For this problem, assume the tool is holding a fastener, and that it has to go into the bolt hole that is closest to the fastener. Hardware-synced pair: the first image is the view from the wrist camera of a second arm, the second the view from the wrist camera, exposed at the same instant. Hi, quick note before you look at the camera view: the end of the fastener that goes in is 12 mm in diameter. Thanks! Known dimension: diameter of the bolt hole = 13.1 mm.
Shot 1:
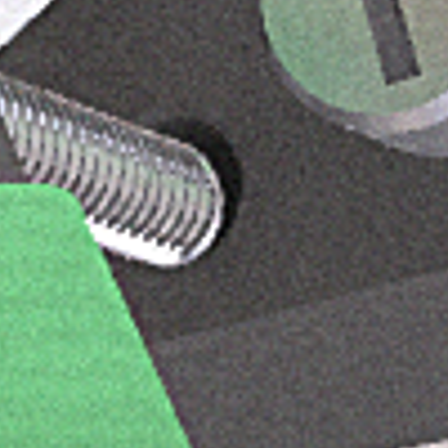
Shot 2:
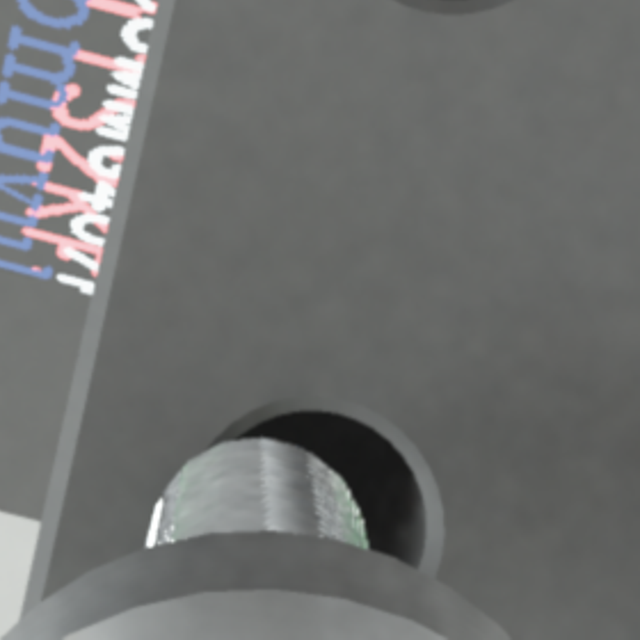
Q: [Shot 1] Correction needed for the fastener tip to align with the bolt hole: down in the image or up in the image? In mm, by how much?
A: 2.1 mm up
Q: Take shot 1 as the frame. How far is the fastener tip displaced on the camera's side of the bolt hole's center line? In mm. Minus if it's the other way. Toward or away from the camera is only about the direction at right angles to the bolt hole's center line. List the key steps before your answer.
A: Tip at [168, 205], bolt hole at [172, 182]
Gap along the axis ≈ 3.1 mm
Pushed straight in, it lands at [187, 212]
Its miss has a component of 22.7 px towards the camera
Scale that way ≈ 9.58 px/mm
Offset = 22.7 / 9.58 = 2.4 mm
So: 2.4
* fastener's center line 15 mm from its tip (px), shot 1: [71, 169]
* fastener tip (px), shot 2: [255, 542]
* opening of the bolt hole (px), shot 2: [312, 529]
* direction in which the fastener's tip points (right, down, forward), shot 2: [0.00, 0.04, 1.00]
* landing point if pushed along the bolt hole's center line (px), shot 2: [255, 531]
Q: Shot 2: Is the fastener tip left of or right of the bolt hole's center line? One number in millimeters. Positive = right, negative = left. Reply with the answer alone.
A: -3.2
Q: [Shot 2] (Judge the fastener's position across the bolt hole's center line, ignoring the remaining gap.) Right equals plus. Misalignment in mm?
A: -3.2 mm
